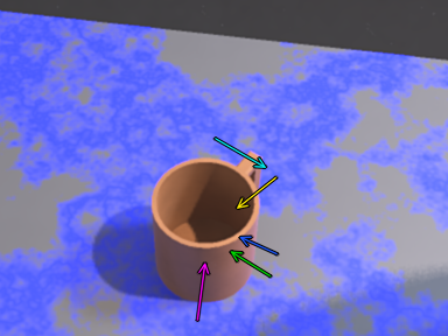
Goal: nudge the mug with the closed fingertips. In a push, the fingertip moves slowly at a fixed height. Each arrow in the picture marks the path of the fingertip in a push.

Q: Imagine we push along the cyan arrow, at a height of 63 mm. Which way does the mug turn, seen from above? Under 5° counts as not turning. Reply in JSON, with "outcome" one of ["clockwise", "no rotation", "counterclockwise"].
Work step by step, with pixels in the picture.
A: The push goes from (215, 138) to (264, 167).
In the picture, it goes mostly right.
The center of mass is at (209, 230). Projected to the push's height, it's at (210, 211).
The push's line passes above the center of mass.
Pushing right, above the center of mass, turns it clockwise.
Answer: {"outcome": "clockwise"}
